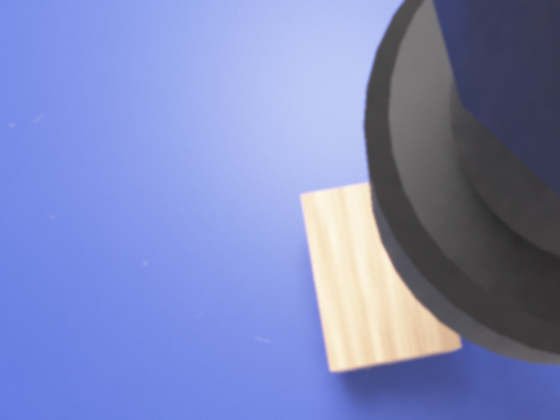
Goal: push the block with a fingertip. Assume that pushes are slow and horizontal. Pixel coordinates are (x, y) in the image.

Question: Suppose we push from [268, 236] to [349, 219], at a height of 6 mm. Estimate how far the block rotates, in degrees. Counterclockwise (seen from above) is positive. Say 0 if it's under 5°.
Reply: -25
